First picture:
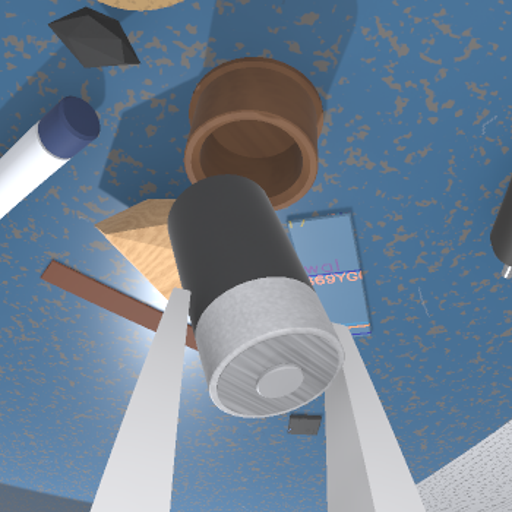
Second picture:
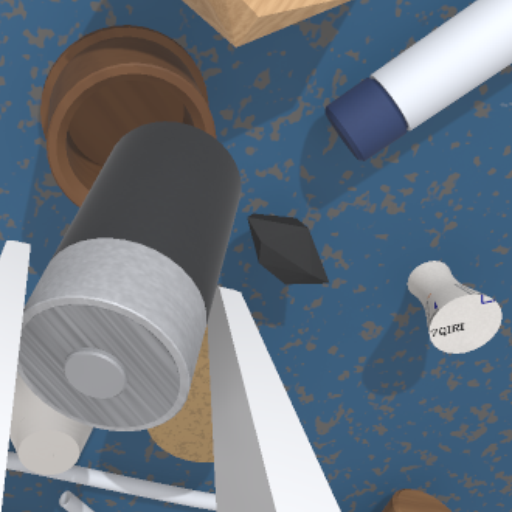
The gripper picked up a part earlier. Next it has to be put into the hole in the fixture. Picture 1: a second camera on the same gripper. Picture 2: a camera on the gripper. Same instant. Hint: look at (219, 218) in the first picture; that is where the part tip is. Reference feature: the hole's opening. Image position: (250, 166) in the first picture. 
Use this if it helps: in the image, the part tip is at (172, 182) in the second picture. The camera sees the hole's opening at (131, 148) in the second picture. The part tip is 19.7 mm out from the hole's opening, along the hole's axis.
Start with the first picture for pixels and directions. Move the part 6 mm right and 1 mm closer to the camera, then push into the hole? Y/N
No. Tilt the part's tail end 18° left and 11° farther from the camera, pivoting on its tip. Then make that move, and slide it straight in.
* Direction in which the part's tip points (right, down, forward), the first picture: [-0.26, -0.68, 0.68]
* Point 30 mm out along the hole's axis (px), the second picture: (144, 210)
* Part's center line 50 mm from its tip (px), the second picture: (96, 370)
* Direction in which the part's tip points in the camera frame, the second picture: [0.27, -0.59, 0.76]
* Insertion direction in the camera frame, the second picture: [-0.05, -0.50, 0.87]
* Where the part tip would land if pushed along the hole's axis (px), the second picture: (161, 144)
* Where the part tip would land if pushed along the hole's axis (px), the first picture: (227, 167)
